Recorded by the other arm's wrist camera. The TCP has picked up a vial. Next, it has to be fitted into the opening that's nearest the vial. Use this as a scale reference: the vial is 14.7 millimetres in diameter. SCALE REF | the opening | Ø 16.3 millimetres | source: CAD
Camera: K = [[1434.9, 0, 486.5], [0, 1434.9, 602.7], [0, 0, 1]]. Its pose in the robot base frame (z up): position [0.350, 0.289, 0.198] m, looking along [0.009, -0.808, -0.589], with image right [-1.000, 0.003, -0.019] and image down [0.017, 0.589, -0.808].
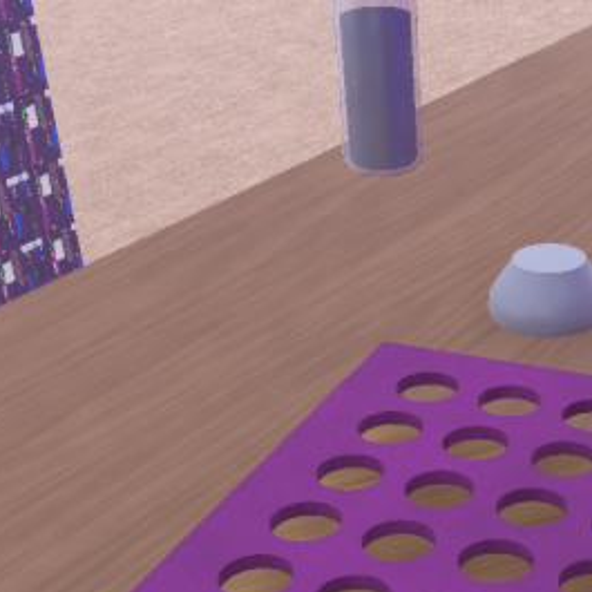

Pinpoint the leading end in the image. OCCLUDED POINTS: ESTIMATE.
[384, 164]
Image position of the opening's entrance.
[398, 540]
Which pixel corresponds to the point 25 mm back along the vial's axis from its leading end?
[375, 22]
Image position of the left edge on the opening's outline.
[361, 542]
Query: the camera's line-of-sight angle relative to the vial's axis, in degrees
71°
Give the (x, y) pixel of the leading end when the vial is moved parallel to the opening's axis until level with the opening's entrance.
[407, 537]
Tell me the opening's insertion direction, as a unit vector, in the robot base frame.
[0.00, 0.00, -1.00]
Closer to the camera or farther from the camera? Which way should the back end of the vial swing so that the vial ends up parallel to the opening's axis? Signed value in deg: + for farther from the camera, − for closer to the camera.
0
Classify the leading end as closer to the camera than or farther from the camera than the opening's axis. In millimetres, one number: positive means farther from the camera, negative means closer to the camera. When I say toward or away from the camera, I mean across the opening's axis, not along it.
+0.7
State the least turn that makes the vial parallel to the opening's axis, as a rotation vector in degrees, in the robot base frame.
[0, 0, 0]
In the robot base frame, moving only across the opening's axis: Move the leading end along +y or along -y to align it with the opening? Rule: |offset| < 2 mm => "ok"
ok
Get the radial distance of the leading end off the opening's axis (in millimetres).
2.1 mm
